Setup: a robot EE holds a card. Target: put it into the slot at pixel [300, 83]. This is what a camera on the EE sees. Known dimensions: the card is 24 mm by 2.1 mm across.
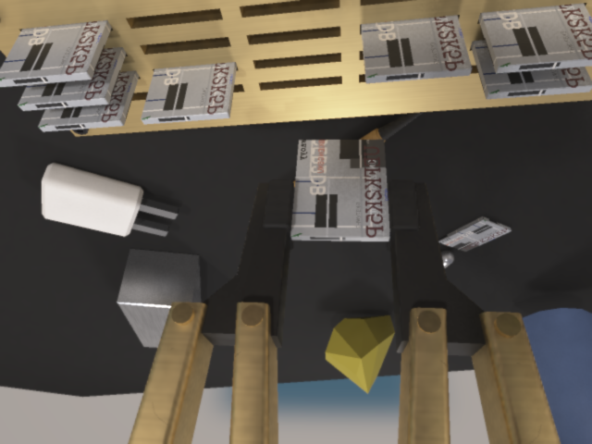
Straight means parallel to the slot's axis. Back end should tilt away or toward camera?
away

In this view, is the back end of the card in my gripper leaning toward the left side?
Yes

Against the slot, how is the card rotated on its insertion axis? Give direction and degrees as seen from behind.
Clockwise 2°

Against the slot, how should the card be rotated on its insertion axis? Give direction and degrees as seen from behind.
Anticlockwise 2°

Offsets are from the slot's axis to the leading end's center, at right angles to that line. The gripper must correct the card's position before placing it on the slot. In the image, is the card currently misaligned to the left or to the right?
To the right

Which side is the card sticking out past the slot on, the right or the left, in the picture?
right

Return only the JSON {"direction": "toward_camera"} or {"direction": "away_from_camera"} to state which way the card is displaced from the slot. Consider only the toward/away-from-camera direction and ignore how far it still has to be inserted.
{"direction": "away_from_camera"}
